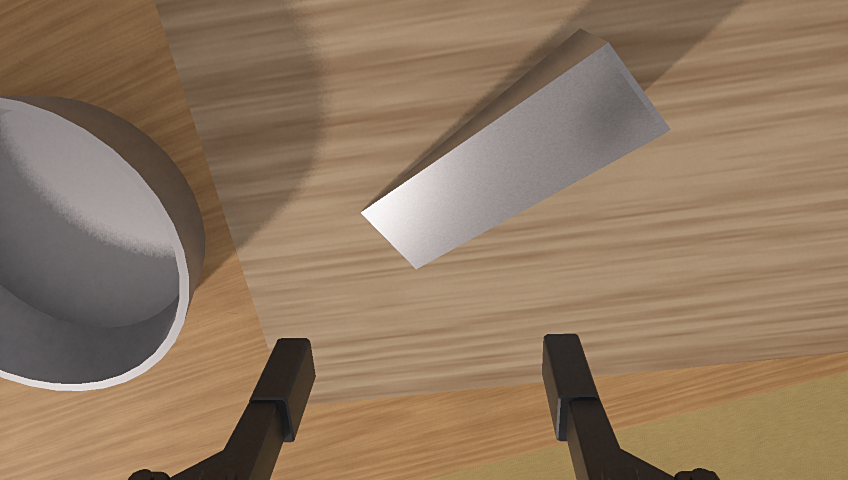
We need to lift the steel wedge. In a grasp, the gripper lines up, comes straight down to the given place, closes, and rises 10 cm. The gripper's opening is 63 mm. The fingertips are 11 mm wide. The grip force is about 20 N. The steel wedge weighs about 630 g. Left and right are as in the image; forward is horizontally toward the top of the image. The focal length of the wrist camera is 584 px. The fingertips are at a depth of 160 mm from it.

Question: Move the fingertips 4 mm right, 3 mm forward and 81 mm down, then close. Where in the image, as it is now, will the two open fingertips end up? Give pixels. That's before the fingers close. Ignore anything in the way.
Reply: (365, 230) and (524, 225)

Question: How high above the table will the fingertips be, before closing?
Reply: 8 mm

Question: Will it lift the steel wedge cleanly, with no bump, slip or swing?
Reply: No.
